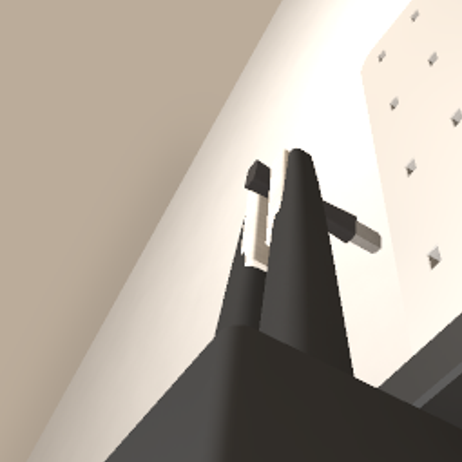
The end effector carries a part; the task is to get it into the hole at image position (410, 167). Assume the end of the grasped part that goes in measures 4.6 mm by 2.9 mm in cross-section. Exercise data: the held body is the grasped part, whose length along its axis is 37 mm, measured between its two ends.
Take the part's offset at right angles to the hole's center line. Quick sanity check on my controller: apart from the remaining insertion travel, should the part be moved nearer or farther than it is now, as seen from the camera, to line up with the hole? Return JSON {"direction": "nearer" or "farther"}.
{"direction": "farther"}
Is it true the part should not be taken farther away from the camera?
No
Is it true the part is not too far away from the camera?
Yes
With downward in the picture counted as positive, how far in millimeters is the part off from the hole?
+20.8 mm
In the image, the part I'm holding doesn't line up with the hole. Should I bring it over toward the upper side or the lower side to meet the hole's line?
upper
